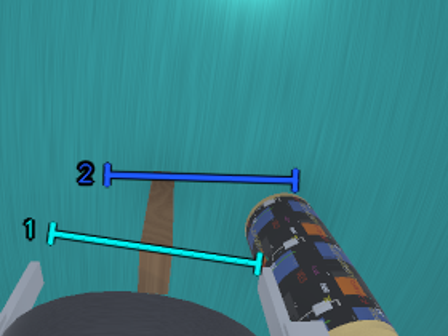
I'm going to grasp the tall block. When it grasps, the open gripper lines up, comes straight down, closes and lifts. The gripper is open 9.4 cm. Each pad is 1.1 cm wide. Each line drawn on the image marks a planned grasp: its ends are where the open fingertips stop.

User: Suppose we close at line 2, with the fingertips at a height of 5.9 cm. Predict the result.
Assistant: The fingers miss it, and close on air.
